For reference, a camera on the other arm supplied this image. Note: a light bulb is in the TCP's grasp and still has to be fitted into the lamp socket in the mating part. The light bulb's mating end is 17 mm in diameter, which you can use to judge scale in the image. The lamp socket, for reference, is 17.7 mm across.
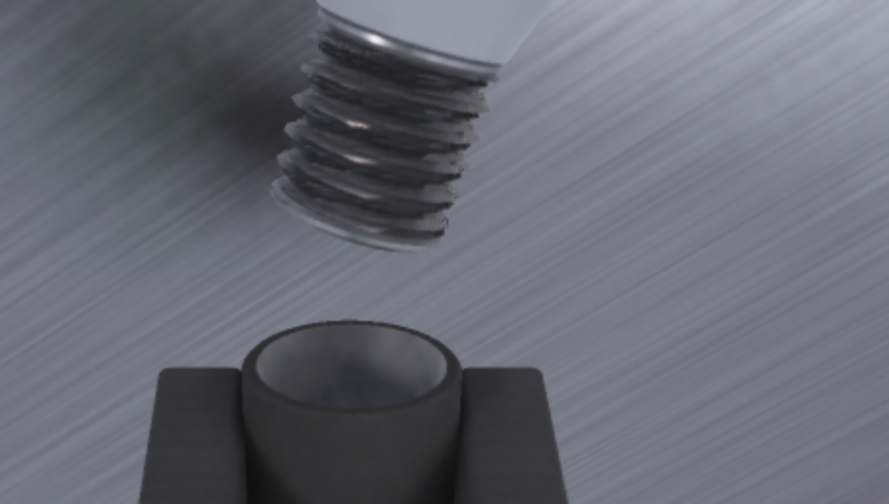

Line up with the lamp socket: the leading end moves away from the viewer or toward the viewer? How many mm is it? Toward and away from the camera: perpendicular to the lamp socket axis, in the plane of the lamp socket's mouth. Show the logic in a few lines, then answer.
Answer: Leading end at (355, 219), lamp socket at (351, 363)
Gap along the axis ≈ 11.9 mm
Pushed straight in, it lands at (353, 338)
Its miss has a component of 25.1 px away from the viewer
Scale that way ≈ 4.54 px/mm
Offset = 25.1 / 4.54 = 5.5 mm
Answer: Toward, 5.5 mm
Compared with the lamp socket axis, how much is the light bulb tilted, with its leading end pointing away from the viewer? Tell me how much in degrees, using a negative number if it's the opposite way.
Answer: -4
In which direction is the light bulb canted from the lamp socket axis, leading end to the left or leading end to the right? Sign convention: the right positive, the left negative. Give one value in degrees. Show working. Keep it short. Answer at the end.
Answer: Leading end at (355, 219)
10 mm back along its center line: (388, 111)
If it were straight, that would be at (356, 108)
The difference has a component of 31.4 px to the right
At about 11.43 px/mm, that's 31.4 / 11.43 = 2.7 mm
Its back end leans asin(2.7 / 10) = 16° that way, so its leading end points to the left
Answer: -16
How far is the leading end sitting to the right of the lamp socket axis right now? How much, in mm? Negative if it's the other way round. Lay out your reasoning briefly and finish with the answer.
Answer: Leading end at (355, 219), lamp socket at (351, 363)
Gap along the axis ≈ 11.9 mm
Pushed straight in, it lands at (353, 338)
Its miss has a component of 2.0 px to the right
Scale that way ≈ 10.54 px/mm
Offset = 2.0 / 10.54 = 0.2 mm
Answer: 0.2
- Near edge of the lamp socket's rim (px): (350, 408)
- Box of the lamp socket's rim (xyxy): [256, 324, 446, 407]
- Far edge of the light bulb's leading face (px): (354, 197)
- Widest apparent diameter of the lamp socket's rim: 190 px
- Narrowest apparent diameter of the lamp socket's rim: 84 px
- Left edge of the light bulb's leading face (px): (274, 195)
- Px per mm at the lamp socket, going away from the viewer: 4.7
